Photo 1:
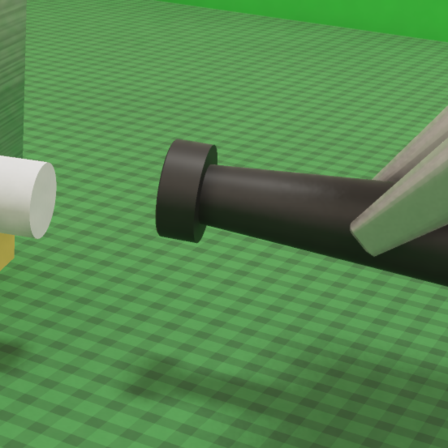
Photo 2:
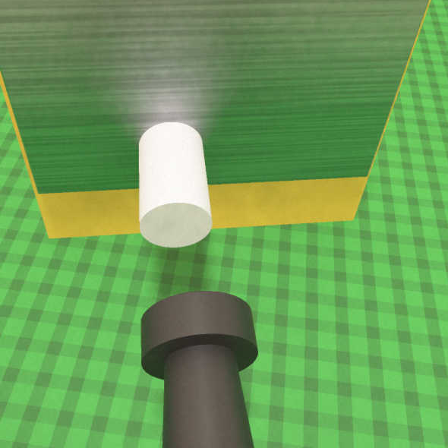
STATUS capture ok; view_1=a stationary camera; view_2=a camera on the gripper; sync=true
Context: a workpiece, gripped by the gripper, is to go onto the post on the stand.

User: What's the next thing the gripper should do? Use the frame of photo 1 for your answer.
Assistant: Move the workpiece 7 mm down in the image. Then slide it straight on.
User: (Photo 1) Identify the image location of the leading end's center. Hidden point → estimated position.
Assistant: (168, 187)
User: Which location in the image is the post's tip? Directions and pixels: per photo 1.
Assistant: (43, 200)
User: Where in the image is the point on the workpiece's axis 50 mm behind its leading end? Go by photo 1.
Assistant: (405, 228)
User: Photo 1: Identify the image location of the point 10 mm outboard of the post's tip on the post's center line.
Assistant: (86, 207)
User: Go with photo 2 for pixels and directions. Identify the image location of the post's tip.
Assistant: (176, 226)
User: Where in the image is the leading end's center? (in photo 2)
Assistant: (196, 318)
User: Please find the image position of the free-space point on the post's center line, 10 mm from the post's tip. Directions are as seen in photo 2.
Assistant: (178, 261)
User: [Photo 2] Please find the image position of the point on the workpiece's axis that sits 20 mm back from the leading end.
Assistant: (206, 428)
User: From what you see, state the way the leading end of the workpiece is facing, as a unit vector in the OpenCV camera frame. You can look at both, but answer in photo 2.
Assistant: [-0.10, -0.75, 0.66]
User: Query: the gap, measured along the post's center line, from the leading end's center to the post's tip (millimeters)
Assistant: 27 mm
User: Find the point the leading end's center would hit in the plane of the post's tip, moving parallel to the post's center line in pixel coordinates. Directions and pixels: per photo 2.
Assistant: (187, 208)
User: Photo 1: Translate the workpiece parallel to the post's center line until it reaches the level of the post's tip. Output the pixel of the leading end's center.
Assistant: (48, 170)
